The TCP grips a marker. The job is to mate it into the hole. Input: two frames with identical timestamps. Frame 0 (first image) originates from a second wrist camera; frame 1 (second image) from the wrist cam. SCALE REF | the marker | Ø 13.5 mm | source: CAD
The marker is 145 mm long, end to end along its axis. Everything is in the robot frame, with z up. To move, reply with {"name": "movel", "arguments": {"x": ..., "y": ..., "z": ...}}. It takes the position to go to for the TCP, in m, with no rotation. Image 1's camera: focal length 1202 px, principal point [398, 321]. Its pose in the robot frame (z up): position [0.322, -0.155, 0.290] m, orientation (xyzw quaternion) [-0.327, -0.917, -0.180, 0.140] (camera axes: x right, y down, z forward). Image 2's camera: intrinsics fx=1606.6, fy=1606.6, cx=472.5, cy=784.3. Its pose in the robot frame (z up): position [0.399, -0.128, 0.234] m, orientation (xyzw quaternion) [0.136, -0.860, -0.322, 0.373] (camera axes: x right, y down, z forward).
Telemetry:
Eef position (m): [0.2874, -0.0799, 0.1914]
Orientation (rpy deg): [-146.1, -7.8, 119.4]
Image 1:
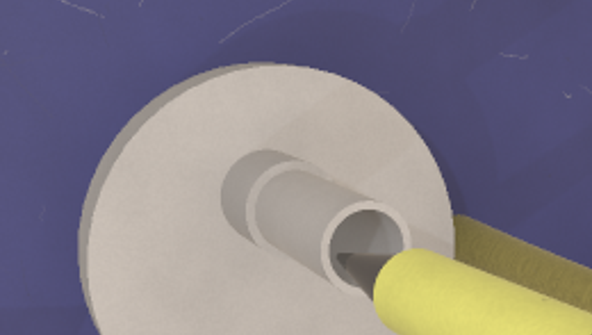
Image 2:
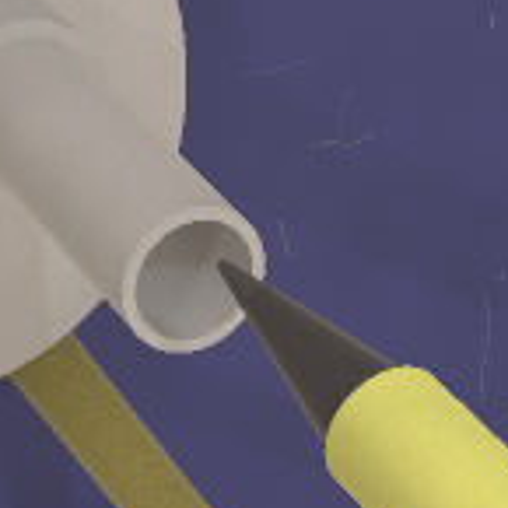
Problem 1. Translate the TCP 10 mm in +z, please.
{"name": "movel", "arguments": {"x": 0.2874, "y": -0.0799, "z": 0.2014}}
